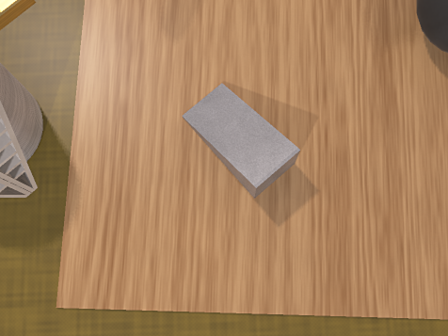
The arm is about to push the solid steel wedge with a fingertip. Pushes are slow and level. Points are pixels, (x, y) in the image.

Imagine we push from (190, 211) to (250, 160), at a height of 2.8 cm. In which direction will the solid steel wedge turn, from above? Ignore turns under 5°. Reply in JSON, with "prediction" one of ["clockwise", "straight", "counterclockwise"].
{"prediction": "counterclockwise"}
